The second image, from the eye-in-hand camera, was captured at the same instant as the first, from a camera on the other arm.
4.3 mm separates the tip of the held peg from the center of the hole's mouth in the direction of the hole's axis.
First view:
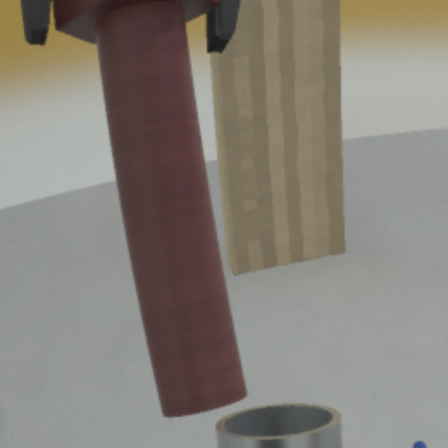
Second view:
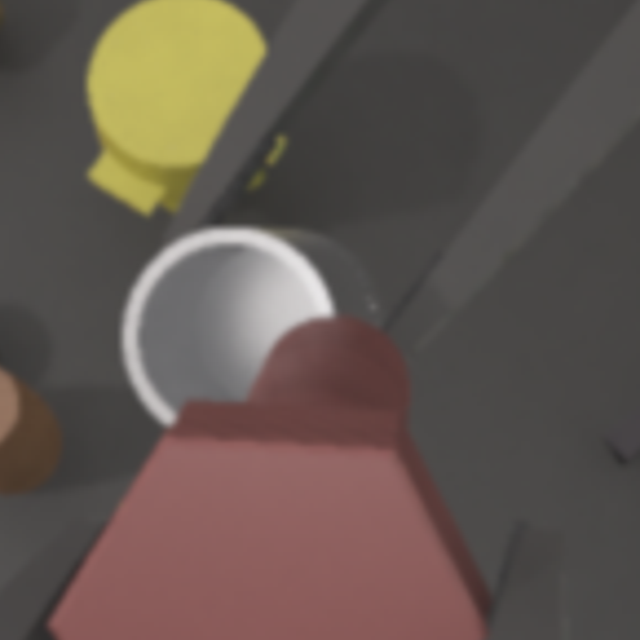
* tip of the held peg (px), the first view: (205, 404)
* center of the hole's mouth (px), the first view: (278, 420)
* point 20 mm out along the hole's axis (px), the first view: (272, 323)
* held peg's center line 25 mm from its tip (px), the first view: (180, 284)
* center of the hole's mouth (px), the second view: (228, 337)
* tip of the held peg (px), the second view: (333, 390)
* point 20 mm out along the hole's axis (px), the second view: (193, 344)
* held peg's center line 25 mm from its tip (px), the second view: (322, 435)
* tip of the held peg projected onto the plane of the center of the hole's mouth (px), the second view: (339, 388)
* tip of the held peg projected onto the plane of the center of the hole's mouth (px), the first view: (207, 424)
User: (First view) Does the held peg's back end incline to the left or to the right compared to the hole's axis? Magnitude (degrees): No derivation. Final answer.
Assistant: left, 7°
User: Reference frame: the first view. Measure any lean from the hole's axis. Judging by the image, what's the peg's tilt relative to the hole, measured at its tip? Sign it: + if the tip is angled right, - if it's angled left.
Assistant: 7°
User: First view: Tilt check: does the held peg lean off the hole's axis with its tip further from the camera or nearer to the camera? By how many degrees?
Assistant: nearer, 5°
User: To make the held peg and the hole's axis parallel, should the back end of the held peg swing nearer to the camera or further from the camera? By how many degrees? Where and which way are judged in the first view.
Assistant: nearer, 5°
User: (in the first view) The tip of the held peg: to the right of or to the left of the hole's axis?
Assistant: left
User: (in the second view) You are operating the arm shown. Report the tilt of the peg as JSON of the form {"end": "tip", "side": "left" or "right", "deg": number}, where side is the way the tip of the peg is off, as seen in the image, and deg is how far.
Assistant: {"end": "tip", "side": "left", "deg": 5}
